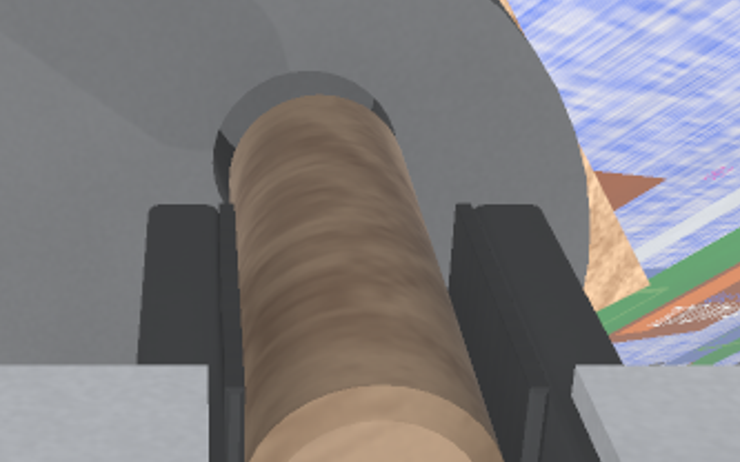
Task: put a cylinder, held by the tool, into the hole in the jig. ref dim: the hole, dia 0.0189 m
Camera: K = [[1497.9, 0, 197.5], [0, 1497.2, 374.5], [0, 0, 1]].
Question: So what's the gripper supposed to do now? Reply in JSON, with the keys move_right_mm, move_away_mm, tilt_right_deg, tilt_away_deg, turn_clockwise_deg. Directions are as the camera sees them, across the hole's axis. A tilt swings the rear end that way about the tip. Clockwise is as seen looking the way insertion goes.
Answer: {"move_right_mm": -0.8, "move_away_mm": 1.0, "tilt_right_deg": 0, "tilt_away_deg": 0, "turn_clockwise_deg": 0}
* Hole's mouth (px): [305, 161]
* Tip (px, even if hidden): [315, 173]
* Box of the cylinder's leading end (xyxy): [245, 106, 386, 238]
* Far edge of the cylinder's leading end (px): [327, 237]
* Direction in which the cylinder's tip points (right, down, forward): [0.01, -0.47, 0.88]
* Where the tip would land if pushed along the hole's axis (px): [311, 150]
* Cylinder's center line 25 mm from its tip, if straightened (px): [336, 280]
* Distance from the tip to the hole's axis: 1.3 mm
